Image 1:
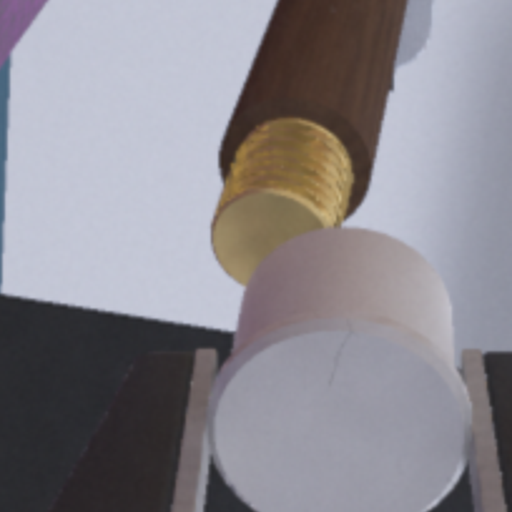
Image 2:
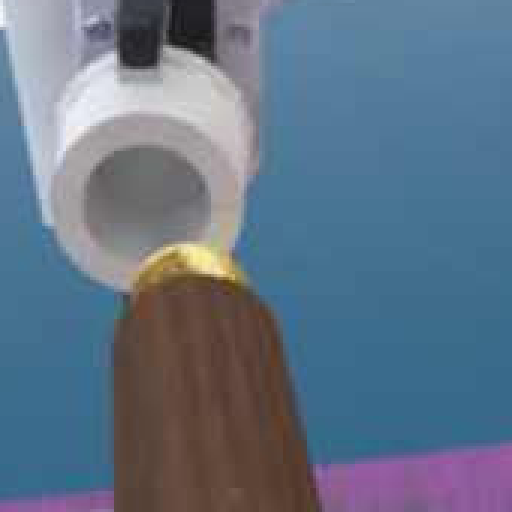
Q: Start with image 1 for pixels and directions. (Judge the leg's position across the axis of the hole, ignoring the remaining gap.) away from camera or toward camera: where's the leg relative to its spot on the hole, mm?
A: toward camera, 4.8 mm
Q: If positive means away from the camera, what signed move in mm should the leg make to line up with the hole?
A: +4.8 mm
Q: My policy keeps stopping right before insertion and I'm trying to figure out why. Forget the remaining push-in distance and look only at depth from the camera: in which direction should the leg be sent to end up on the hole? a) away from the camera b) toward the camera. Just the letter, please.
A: a
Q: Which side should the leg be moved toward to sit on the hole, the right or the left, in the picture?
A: right
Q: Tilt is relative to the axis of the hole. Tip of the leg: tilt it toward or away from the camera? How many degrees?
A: Toward, 4°
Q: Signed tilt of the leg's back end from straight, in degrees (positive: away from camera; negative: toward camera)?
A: -4°
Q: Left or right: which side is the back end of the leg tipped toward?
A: Right
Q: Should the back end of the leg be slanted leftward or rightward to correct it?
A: It should be slanted leftward.
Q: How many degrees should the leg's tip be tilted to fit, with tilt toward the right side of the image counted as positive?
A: 5°
